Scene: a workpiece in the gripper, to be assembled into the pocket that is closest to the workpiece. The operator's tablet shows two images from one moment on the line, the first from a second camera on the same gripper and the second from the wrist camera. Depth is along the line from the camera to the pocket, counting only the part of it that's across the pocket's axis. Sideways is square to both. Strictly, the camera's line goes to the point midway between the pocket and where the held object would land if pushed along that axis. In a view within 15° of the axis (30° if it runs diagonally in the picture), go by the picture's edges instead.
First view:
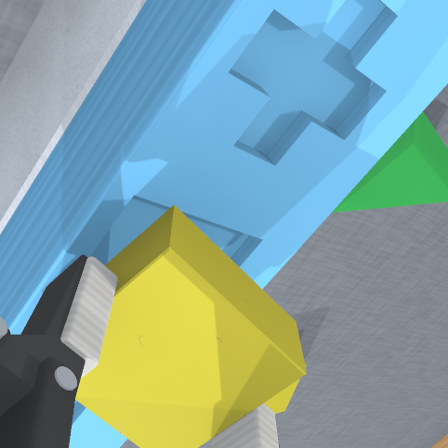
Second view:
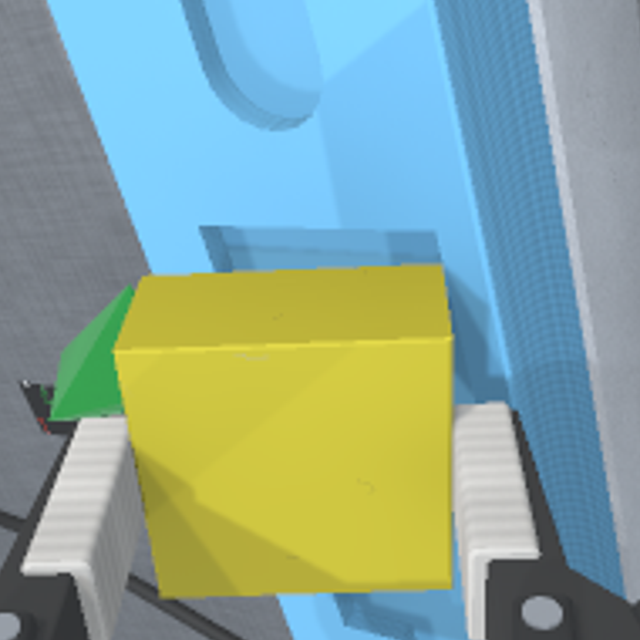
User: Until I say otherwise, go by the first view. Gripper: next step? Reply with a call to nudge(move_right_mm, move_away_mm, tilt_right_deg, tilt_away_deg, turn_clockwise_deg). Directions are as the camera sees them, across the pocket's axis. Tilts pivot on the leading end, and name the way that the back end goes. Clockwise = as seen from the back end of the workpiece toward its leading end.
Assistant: nudge(-0.1, -0.2, 17, 25, -11)
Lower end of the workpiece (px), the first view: (172, 317)
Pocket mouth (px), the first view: (154, 281)
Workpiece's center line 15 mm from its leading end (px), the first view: (170, 349)
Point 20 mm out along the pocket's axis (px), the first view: (181, 333)
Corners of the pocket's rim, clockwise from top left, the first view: (134, 195), (263, 239), (170, 347), (39, 327)
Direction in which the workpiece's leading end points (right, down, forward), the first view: [0.01, -0.50, 0.86]
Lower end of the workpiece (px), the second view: (302, 392)
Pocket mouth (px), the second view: (343, 348)
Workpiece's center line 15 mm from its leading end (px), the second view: (297, 446)
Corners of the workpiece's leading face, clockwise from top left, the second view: (142, 274), (442, 262), (443, 497), (181, 506)
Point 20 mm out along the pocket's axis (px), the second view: (283, 415)
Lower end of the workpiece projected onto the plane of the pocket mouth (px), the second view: (342, 348)
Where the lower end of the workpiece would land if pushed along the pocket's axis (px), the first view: (155, 282)
